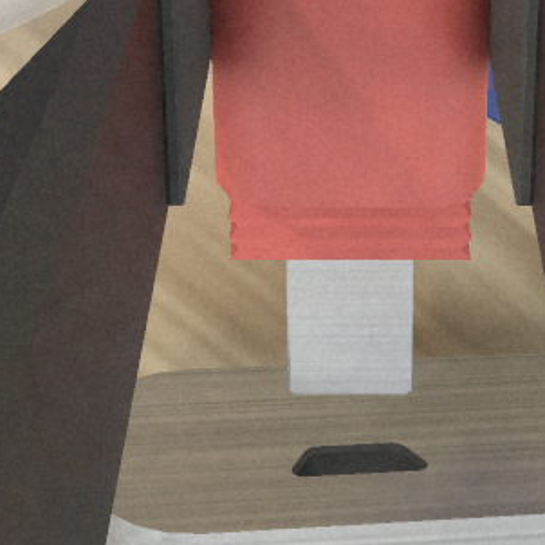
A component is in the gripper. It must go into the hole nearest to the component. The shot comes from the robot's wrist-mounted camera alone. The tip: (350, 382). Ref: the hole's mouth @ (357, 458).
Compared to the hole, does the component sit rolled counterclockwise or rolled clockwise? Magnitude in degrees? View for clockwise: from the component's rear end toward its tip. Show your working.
Across its tip, its midline runs from (292, 382) to (407, 382)
Matched to the hole, that would run from (292, 387) to (406, 377)
So it's rolled about 8° clockwise
So: clockwise, 8°

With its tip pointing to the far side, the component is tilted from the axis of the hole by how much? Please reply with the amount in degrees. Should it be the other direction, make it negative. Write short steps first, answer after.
If it were straight, the component would be seen about 62° from end-on
It's seen about 54° from end-on
Its rear end leans 62 - 54 = 8° to the near side, so its tip points to the far side
So: 8

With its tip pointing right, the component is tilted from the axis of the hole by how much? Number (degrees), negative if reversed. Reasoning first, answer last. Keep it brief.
Tip at (350, 382)
30 mm back along its center line: (350, 113)
If it were straight, that would be at (358, 97)
The difference has a component of 8.0 px left
At about 10.57 px/mm, that's 8.0 / 10.57 = 0.8 mm
Its rear end leans asin(0.8 / 30) = 2° that way, so its tip points right
So: 2

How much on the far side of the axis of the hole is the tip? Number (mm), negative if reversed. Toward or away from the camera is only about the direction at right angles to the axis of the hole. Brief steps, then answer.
Tip at (350, 382), hole at (357, 458)
Gap along the axis ≈ 11.0 mm
Pushed straight in, it lands at (347, 481)
Its miss has a component of 22.7 px to the near side
Scale that way ≈ 5.28 px/mm
Offset = 22.7 / 5.28 = 4.3 mm
So: -4.3

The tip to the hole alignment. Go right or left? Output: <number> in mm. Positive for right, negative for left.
1.0

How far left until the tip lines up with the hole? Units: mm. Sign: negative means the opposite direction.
-1.0

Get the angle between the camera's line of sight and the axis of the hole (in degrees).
59°

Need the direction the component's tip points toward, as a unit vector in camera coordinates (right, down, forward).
[0.00, 0.93, 0.36]
